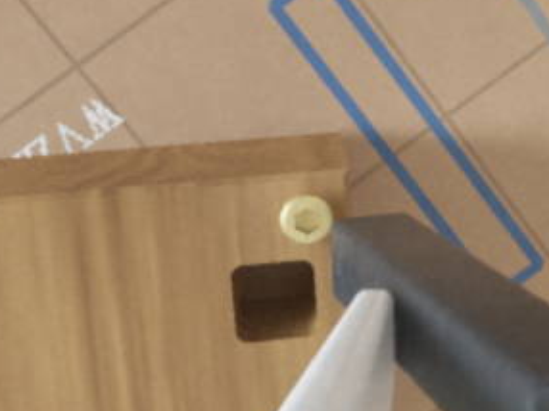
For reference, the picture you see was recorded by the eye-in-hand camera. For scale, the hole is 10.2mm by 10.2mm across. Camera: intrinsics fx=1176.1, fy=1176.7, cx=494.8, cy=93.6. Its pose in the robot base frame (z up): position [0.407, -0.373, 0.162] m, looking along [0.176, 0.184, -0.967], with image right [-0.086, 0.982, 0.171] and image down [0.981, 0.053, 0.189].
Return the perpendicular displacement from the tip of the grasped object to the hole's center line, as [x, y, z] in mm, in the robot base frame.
[9.1, -10.9, 0.0]
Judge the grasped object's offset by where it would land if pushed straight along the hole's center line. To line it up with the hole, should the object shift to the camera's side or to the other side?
the other side
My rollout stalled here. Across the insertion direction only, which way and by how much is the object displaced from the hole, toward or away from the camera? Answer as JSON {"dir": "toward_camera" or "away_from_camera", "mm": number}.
{"dir": "toward_camera", "mm": 7.5}
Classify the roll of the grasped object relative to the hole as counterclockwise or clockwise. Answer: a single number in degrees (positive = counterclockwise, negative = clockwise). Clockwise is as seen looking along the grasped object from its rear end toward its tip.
-2
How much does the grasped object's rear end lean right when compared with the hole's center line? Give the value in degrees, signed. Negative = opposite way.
11
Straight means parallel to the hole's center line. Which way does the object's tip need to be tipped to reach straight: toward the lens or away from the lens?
Toward the lens, by 5°.
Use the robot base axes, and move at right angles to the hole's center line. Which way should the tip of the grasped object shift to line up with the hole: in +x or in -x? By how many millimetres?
9.1 mm +x
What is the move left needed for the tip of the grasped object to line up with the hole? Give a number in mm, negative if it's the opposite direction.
12.1
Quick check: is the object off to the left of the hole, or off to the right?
It's off to the right.
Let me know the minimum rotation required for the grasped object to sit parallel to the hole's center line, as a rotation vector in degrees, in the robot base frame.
[11, 6, 0]
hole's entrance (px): (274, 301)
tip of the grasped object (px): (373, 256)
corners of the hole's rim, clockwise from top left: (229, 266), (313, 258), (319, 335), (236, 344)
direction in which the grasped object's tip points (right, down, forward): [-0.36, -0.09, 0.93]
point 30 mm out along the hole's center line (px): (271, 410)
